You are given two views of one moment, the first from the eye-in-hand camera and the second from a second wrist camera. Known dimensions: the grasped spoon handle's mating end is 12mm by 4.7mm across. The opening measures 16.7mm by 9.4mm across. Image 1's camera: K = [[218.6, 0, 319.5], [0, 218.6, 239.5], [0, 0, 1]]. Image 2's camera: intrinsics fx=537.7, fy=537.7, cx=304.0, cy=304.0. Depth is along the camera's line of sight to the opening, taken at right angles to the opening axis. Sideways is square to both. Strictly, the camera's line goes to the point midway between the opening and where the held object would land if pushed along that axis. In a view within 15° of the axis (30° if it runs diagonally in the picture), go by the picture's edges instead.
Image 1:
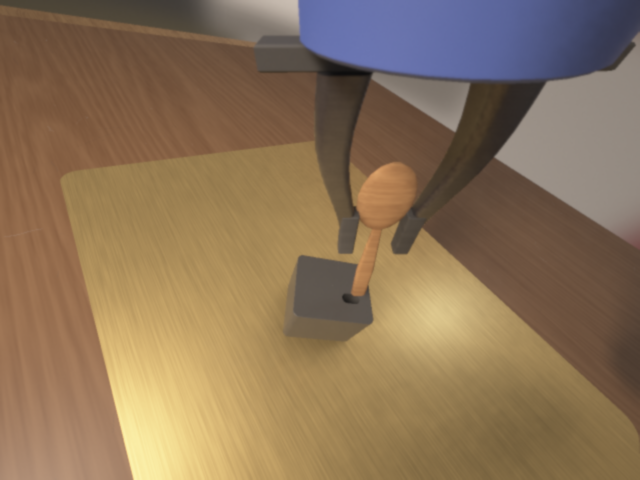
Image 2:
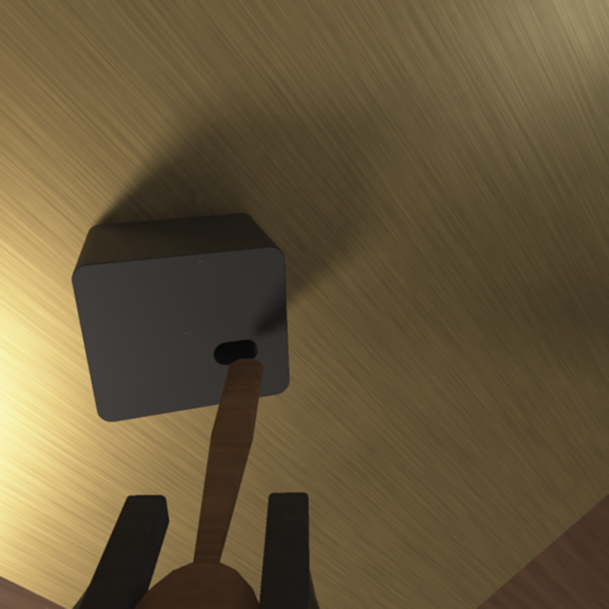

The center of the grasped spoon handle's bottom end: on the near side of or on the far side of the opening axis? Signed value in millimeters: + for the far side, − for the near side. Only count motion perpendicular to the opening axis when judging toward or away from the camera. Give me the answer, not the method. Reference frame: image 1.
2
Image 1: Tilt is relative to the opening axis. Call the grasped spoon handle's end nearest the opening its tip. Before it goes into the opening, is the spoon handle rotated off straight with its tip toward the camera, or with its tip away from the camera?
It's rotated with its tip away from the camera.
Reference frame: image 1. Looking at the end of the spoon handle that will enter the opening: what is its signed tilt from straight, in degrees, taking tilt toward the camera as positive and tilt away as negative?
-11°
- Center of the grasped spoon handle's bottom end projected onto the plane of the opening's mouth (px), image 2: x=242, y=351
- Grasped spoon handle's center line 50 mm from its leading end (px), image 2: x=229, y=450
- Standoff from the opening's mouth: 9 mm
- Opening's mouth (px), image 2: x=236, y=352
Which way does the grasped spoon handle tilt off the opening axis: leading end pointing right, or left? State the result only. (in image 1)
Right
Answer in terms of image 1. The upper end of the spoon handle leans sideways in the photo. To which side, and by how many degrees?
Left, 11°
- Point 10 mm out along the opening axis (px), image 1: x=355, y=294
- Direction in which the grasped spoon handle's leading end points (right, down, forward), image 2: [0.00, -0.38, 0.93]
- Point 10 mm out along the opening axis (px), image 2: x=240, y=364
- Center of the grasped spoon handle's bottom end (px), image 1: x=357, y=294
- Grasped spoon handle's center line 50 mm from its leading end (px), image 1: x=366, y=263
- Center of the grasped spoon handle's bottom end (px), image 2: x=247, y=362
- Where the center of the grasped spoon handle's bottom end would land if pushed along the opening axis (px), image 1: x=353, y=298
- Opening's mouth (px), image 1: x=350, y=298
